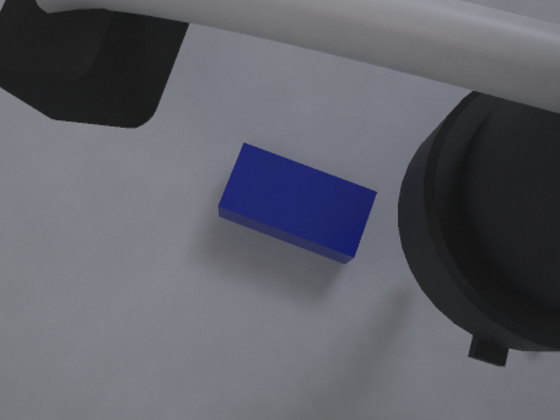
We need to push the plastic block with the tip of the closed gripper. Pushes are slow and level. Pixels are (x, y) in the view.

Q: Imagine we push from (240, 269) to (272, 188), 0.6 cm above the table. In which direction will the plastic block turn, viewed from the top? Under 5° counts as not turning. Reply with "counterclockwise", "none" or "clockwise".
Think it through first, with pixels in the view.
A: In the view, it goes mostly up.
The center of mass is at (295, 204).
The push's line passes left of the center of mass.
Pushing up, left of the center of mass, turns it clockwise.
Answer: clockwise
